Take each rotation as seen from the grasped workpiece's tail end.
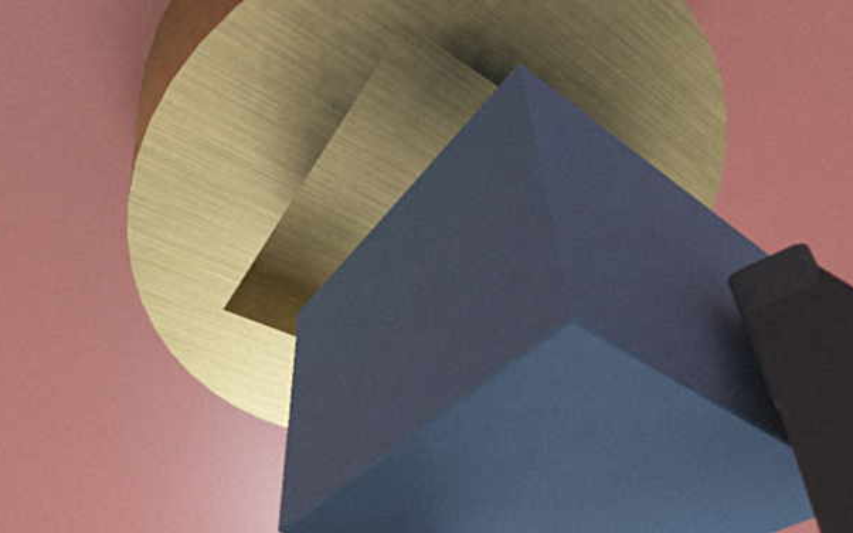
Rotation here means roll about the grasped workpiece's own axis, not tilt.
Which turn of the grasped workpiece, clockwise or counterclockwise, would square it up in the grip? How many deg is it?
14° clockwise
